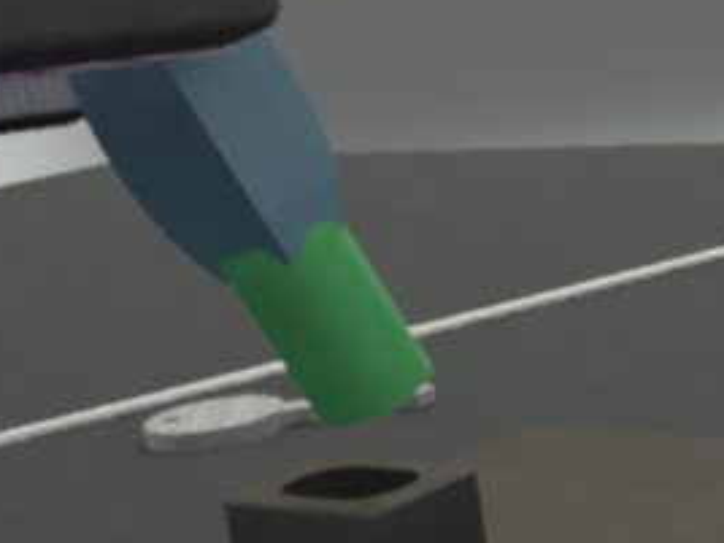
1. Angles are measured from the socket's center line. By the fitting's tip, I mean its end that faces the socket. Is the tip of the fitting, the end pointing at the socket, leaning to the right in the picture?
Yes
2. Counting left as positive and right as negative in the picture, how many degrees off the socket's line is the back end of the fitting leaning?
23°
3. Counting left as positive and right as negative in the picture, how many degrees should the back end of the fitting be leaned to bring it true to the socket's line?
-23°
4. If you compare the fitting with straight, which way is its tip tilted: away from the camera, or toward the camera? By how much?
Away from the camera, 3 degrees
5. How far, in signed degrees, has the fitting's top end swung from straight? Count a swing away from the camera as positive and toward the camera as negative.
-3°
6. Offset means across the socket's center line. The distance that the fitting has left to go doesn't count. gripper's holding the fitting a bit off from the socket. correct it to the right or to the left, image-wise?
to the left
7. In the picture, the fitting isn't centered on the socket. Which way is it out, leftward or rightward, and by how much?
Rightward, 4.4 mm
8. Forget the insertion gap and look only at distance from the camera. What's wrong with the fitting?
Too close to the camera.
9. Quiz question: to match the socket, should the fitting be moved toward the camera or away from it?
Away from it
